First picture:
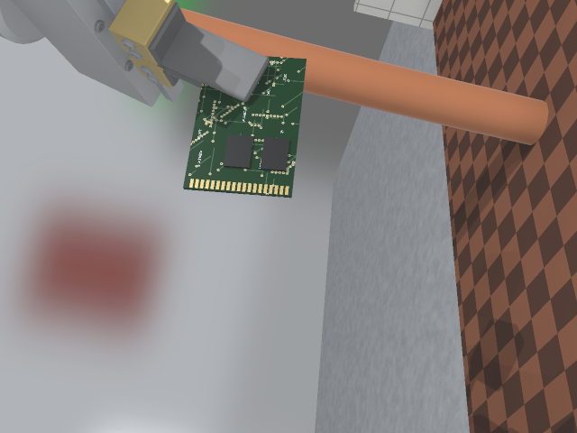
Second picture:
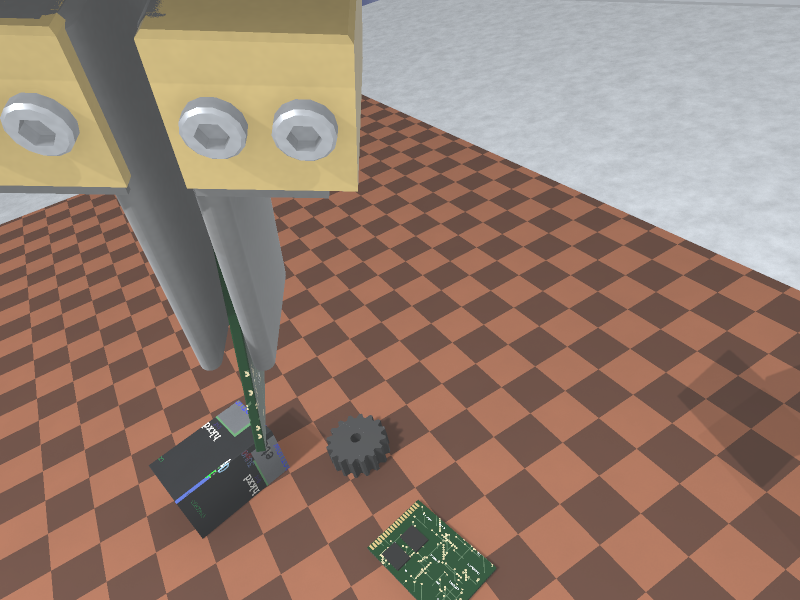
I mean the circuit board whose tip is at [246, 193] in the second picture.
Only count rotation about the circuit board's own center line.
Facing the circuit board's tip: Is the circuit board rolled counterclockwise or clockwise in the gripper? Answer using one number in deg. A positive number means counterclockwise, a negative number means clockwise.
-3
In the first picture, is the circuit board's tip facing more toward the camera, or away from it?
toward
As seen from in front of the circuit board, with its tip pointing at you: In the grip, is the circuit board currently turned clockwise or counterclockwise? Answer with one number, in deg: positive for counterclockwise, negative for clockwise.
-3
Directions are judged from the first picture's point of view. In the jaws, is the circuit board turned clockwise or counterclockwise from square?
clockwise
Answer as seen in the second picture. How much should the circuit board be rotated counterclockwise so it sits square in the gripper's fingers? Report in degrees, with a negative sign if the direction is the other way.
-3
